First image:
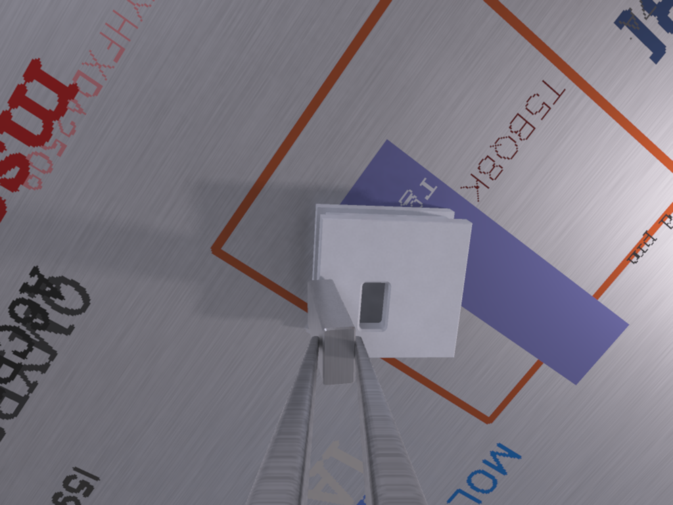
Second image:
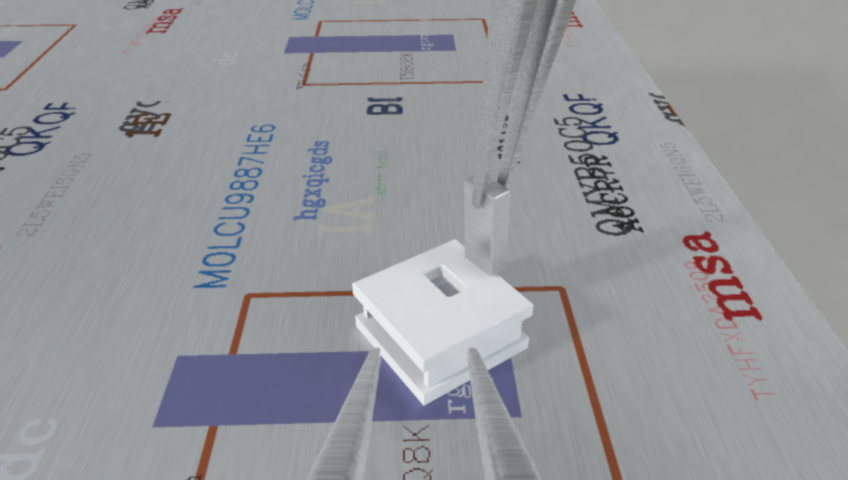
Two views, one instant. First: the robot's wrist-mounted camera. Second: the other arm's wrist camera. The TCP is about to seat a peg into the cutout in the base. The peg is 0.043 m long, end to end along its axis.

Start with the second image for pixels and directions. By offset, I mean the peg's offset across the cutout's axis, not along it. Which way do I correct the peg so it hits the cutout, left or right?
left

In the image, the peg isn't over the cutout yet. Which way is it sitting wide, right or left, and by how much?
Right, 17.5 mm

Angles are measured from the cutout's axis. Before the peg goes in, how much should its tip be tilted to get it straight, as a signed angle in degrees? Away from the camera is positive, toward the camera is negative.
-2°

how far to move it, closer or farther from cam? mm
closer, 11.5 mm

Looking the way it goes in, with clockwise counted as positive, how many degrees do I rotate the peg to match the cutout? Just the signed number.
+3

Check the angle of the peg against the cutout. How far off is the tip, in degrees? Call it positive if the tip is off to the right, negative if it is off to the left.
+2°

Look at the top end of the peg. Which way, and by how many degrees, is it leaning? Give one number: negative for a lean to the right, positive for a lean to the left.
+2°

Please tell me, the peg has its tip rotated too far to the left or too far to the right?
Too far to the right.
